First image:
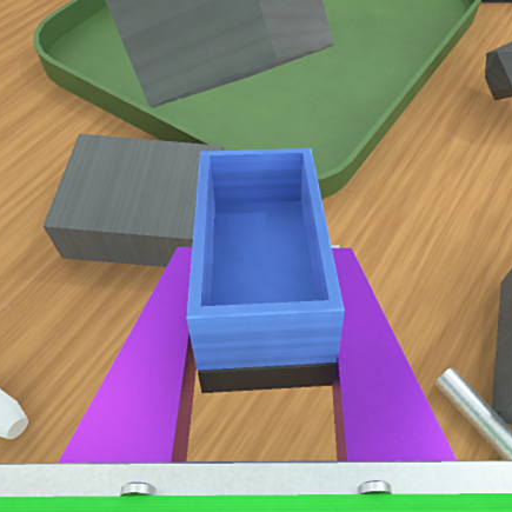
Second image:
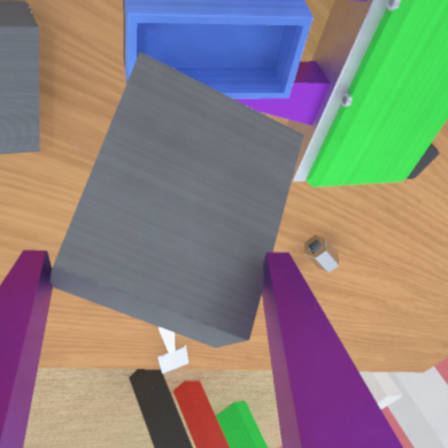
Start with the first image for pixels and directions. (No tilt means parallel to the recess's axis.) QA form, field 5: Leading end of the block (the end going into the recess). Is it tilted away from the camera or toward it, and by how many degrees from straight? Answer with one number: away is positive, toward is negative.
-23°
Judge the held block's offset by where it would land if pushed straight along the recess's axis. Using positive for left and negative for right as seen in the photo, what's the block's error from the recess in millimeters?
-0.7 mm
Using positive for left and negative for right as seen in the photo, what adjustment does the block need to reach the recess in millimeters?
+0.7 mm
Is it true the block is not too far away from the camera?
No
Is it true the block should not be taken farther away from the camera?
Yes
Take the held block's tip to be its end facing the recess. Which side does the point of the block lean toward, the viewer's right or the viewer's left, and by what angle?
The viewer's right, 18°
